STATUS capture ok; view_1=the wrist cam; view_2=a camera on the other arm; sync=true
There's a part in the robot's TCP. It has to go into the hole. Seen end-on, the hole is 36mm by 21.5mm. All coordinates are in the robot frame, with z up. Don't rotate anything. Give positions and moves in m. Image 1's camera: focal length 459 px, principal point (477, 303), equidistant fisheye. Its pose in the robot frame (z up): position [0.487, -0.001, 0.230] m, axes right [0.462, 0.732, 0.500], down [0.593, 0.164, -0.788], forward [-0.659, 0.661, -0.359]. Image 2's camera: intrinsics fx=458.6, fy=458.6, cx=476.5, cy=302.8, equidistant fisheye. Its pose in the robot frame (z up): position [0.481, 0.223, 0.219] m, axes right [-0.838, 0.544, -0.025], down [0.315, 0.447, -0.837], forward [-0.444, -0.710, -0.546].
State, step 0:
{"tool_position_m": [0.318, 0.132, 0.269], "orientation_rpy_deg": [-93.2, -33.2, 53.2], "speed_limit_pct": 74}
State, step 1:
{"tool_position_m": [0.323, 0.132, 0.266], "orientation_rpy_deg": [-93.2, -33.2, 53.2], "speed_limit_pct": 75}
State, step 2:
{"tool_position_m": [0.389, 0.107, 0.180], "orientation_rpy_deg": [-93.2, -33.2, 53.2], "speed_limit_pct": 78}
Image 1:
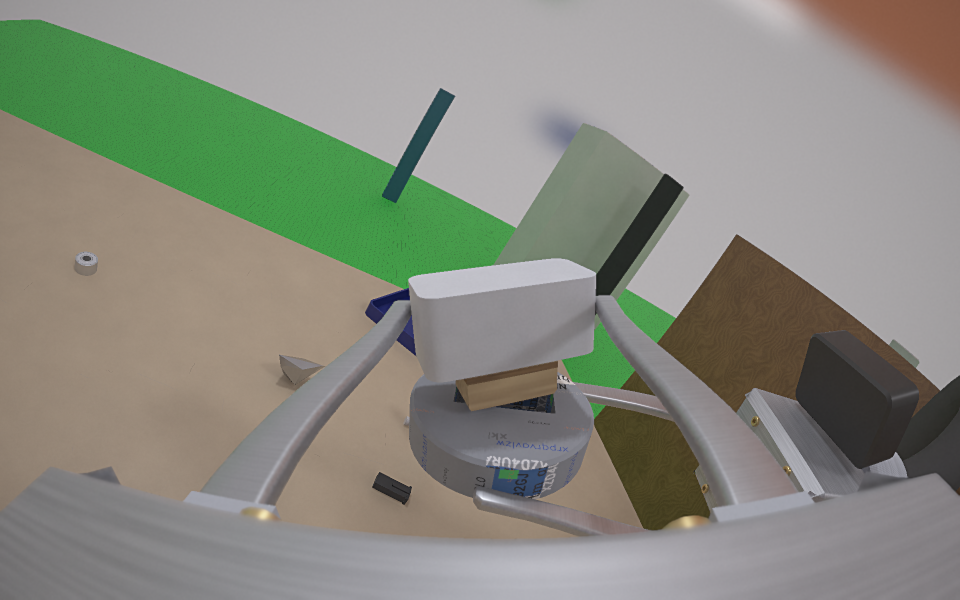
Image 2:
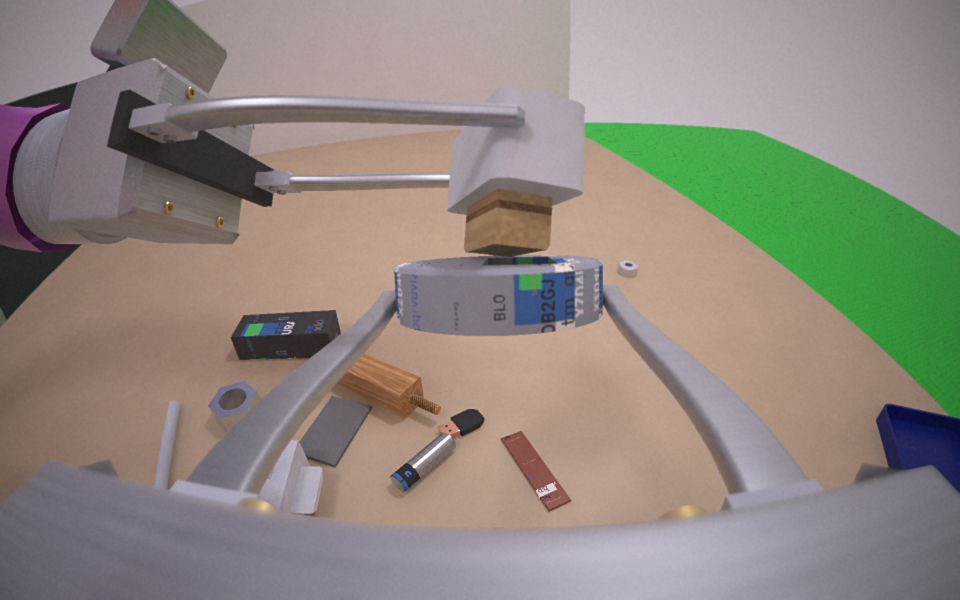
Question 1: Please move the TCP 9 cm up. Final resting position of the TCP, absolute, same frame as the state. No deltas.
[0.389, 0.107, 0.270]
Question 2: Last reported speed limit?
78%
